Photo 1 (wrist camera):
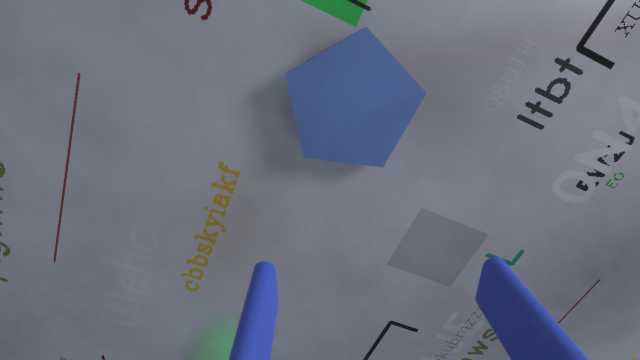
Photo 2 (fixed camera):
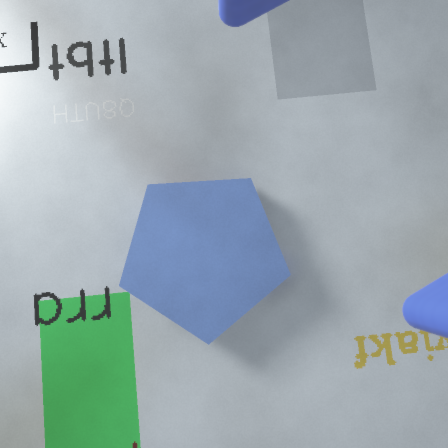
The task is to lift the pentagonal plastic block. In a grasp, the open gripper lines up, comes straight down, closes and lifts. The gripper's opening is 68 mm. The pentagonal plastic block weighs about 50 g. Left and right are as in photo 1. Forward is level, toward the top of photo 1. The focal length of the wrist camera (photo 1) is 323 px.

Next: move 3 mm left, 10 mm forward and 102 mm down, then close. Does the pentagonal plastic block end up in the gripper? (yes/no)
yes
